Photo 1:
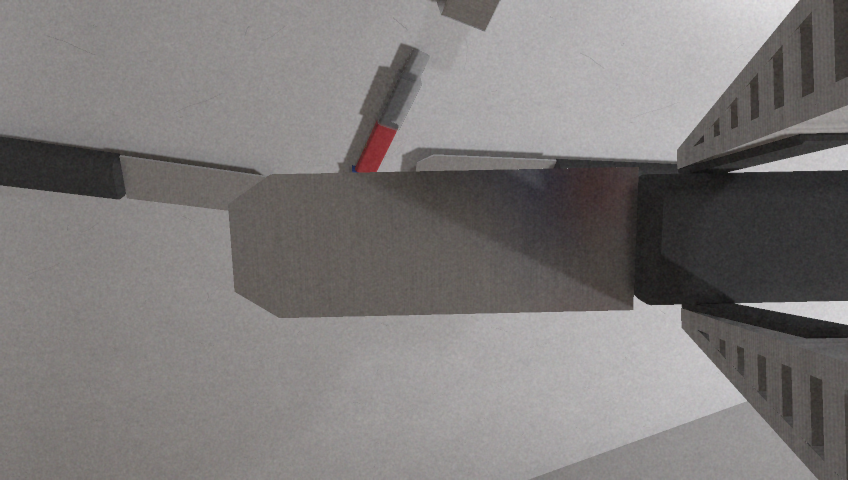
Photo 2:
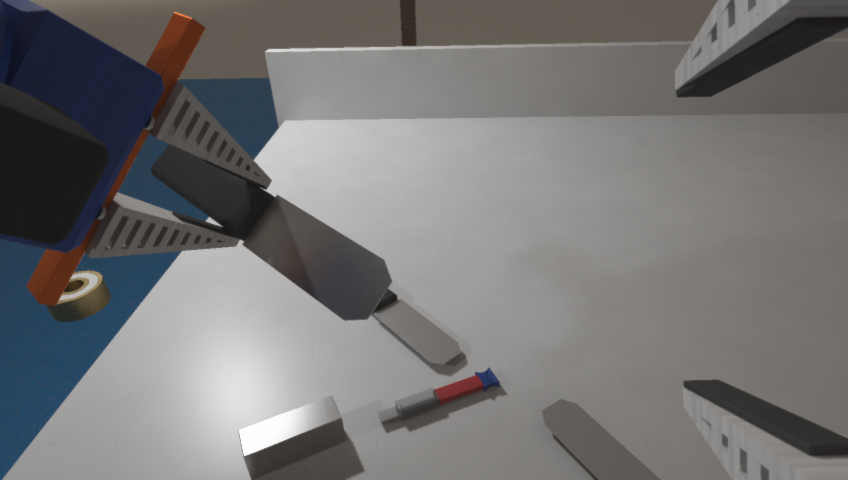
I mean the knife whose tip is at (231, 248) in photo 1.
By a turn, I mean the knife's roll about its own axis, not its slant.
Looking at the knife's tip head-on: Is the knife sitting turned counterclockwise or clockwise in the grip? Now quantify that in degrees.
Clockwise, 8°
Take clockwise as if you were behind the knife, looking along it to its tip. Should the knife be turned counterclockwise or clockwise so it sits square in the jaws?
Clockwise
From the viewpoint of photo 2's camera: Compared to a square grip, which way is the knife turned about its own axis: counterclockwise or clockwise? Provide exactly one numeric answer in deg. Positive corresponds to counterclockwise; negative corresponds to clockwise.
-8
